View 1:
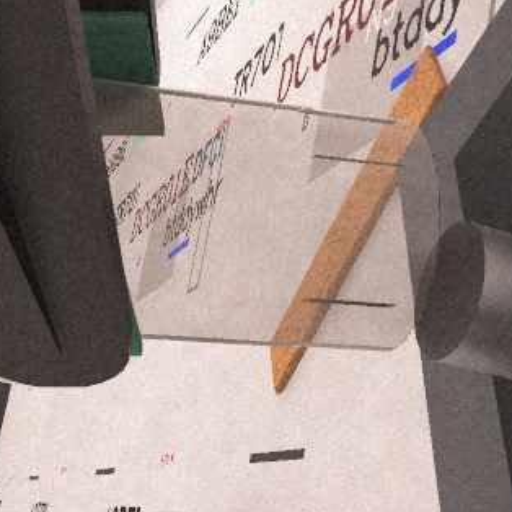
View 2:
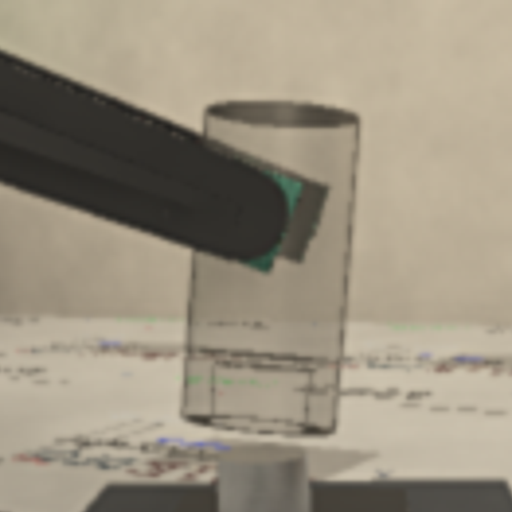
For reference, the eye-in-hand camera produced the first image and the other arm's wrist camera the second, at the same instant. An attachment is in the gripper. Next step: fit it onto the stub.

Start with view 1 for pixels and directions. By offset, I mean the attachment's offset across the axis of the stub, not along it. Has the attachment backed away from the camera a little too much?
Yes
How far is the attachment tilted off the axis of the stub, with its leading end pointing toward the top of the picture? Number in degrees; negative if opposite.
9
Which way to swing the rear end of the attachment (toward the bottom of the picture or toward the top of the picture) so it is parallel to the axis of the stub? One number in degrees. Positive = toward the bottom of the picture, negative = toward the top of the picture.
-9
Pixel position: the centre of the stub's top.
(447, 290)
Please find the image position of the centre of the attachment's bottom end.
(392, 236)
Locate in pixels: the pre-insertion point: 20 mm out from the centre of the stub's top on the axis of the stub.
(301, 251)
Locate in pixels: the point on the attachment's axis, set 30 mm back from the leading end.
(160, 214)
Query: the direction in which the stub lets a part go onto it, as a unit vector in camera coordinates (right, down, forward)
[0.92, 0.24, 0.32]
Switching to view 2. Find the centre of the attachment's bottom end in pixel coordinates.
(257, 425)
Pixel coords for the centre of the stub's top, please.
(261, 452)
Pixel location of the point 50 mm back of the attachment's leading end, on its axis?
(278, 165)
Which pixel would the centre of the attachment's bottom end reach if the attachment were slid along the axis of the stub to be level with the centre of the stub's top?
(259, 461)
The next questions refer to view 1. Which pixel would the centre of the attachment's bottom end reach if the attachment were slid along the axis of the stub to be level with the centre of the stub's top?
(440, 249)
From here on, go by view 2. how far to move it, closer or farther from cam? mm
farther, 7.1 mm
